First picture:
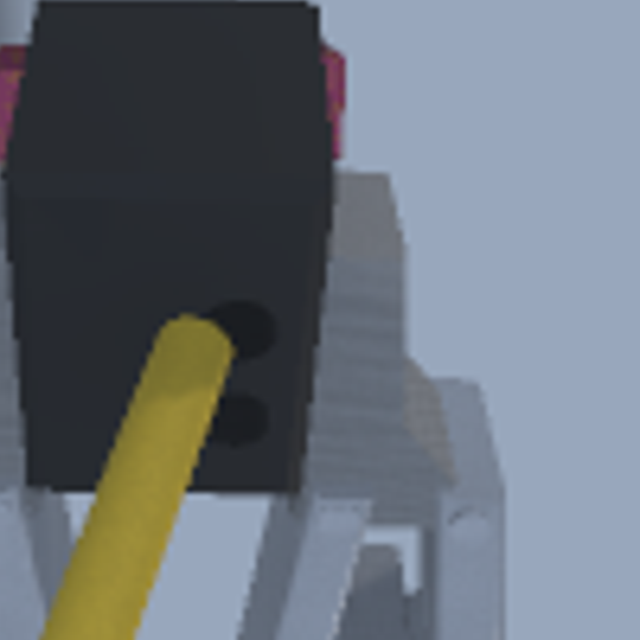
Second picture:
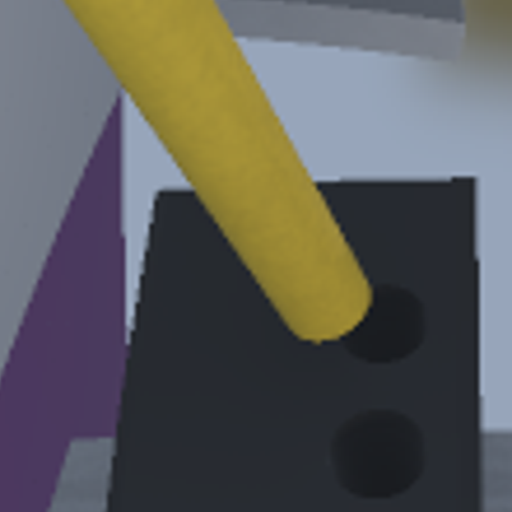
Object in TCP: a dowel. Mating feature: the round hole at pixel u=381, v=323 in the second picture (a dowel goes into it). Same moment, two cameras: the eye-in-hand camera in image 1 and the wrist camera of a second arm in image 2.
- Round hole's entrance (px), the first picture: (239, 331)
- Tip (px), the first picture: (194, 347)
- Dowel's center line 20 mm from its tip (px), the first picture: (137, 501)
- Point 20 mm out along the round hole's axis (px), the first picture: (240, 484)
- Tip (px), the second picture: (327, 302)
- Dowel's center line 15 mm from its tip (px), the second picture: (252, 180)
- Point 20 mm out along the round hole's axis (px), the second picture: (360, 149)
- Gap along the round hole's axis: 3 mm
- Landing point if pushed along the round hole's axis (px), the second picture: (330, 321)
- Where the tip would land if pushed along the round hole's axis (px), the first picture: (195, 328)

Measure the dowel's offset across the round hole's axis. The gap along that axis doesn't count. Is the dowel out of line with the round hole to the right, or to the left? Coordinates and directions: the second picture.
left

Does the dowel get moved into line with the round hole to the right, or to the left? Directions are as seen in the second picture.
right

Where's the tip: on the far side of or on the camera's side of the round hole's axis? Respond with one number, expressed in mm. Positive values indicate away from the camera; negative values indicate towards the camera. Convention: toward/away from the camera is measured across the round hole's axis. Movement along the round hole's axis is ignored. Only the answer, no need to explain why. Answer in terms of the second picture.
1

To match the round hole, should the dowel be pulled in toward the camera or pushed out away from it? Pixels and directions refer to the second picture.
Pulled in

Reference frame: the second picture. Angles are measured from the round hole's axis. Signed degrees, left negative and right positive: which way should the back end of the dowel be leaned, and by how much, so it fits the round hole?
+13°

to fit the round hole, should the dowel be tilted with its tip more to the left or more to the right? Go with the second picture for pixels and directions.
left
